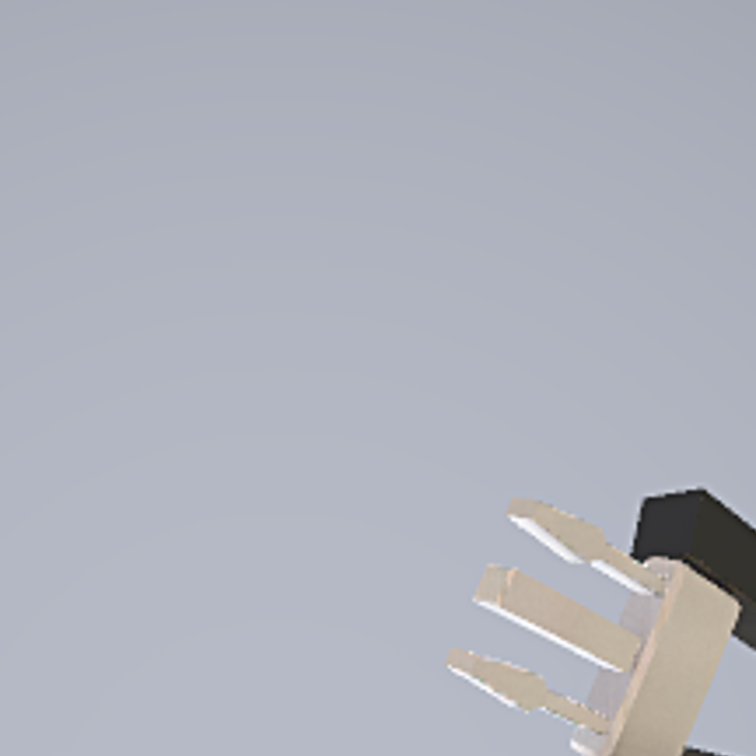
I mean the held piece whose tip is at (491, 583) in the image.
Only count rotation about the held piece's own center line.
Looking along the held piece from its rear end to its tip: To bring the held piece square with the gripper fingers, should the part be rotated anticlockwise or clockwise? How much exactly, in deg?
Clockwise, 14°
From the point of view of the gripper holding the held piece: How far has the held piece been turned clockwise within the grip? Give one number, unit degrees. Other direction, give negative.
-14
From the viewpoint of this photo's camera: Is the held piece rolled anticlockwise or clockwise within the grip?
Clockwise
